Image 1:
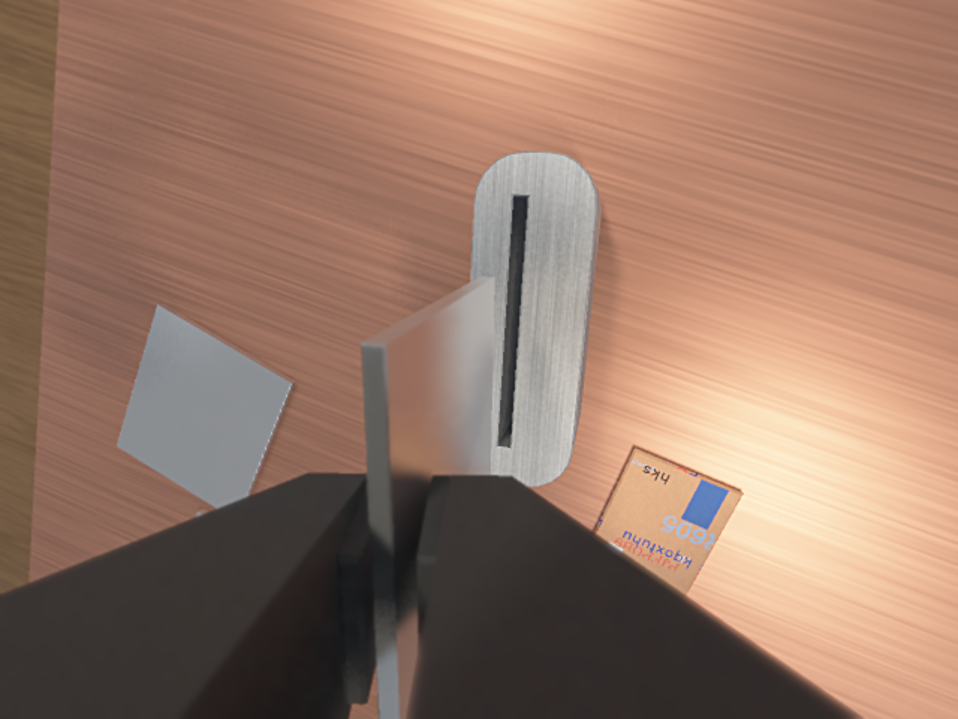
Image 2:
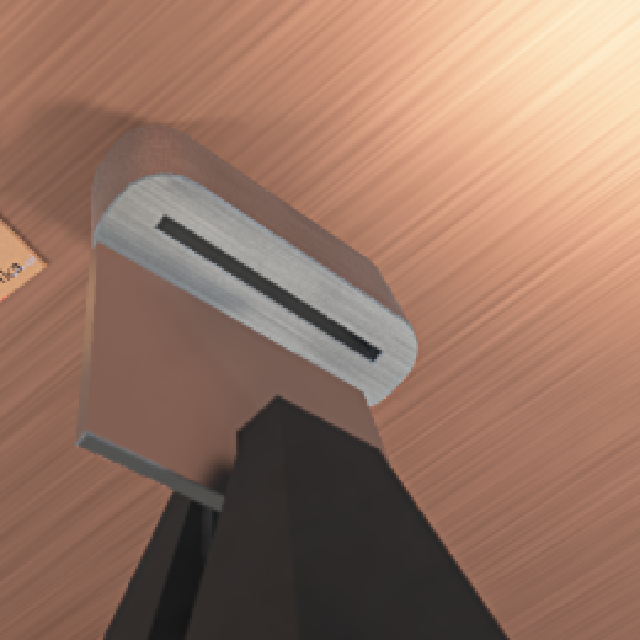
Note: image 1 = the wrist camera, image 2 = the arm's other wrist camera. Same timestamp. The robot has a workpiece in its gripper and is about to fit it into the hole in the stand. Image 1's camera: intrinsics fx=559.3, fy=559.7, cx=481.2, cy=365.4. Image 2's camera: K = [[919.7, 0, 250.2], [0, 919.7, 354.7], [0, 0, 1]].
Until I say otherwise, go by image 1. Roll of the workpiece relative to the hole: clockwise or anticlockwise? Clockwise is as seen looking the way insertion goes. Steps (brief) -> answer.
Across its leading end, its midline runs from (479, 426) to (491, 427)
Matched to the hole, that would run from (479, 426) to (491, 428)
So it's rolled about 2° anticlockwise
=> anticlockwise
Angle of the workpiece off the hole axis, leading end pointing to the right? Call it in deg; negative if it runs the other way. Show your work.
Leading end at (485, 427)
50 mm back along its center line: (383, 610)
If it were straight, that would be at (373, 596)
The difference has a component of 9.3 px to the right
At about 9.35 px/mm, that's 9.3 / 9.35 = 1.0 mm
Its rear end leans asin(1.0 / 50) = 1° that way, so its leading end points to the left
=> -1
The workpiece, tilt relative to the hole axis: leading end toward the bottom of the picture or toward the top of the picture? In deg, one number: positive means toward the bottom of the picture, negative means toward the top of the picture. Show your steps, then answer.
Leading end at (485, 427)
50 mm back along its center line: (383, 610)
If it were straight, that would be at (373, 596)
The difference has a component of 12.6 px toward the bottom of the picture
At about 8.59 px/mm, that's 12.6 / 8.59 = 1.5 mm
Its rear end leans asin(1.5 / 50) = 2° that way, so its leading end points toward the top of the picture
=> -2
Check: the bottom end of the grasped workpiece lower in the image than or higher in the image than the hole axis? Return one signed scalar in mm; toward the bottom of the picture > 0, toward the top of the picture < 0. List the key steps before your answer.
Leading end at (485, 427), hole at (511, 329)
Gap along the axis ≈ 24.6 mm
Pushed straight in, it lands at (510, 390)
Its miss has a component of 60.9 px toward the bottom of the picture
Scale that way ≈ 4.35 px/mm
Offset = 60.9 / 4.35 = 14.0 mm
=> 14.0
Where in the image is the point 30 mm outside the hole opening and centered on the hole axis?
(479, 360)
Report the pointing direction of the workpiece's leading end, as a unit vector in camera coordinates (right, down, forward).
[0.21, -0.27, 0.94]
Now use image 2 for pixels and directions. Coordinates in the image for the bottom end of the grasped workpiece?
(235, 326)
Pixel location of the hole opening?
(276, 294)
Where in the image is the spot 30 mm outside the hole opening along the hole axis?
(305, 377)
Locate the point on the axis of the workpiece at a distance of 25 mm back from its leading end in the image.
(252, 412)
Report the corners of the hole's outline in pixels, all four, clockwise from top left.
(165, 215), (383, 352), (373, 363), (155, 228)
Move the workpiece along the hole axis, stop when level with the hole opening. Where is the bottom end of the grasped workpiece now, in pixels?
(218, 261)
